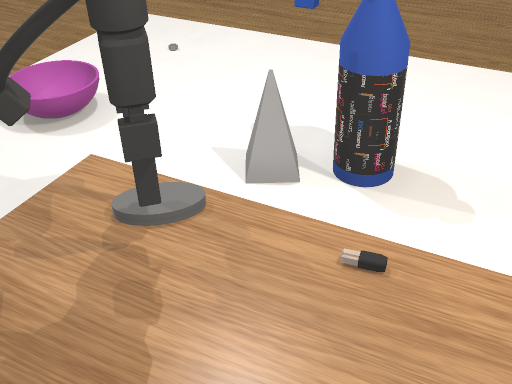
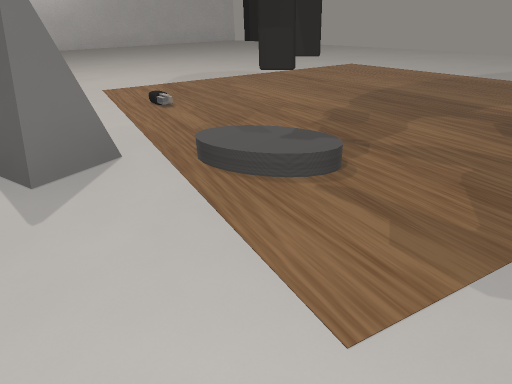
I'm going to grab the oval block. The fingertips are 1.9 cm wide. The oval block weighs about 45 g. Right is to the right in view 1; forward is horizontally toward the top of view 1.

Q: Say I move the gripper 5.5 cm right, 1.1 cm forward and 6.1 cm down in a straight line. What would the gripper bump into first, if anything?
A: The oval block
